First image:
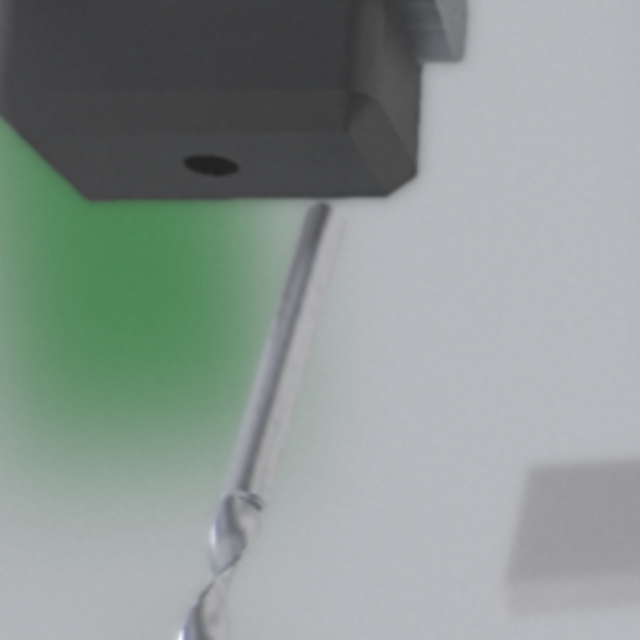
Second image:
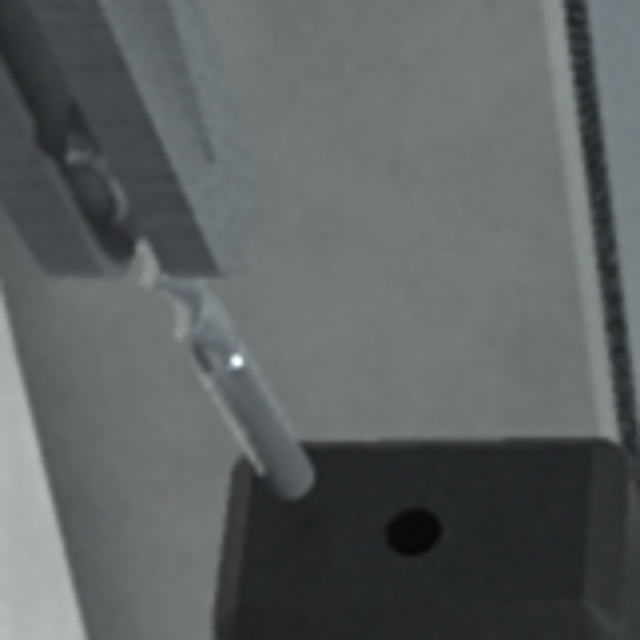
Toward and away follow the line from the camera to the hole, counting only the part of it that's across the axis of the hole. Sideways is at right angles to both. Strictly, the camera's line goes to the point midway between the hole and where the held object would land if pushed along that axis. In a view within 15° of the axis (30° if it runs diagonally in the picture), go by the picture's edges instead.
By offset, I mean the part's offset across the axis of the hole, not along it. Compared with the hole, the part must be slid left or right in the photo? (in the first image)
Left
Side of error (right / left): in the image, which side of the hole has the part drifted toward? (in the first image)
Right
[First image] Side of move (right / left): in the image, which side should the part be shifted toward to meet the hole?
Left
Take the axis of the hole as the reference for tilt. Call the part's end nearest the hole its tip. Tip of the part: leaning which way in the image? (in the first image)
Right
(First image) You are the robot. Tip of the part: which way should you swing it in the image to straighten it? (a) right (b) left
b
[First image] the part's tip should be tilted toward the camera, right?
yes
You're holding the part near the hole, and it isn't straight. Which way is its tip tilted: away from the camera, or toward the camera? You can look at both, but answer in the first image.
away
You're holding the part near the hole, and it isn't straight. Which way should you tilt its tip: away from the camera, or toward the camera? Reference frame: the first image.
toward
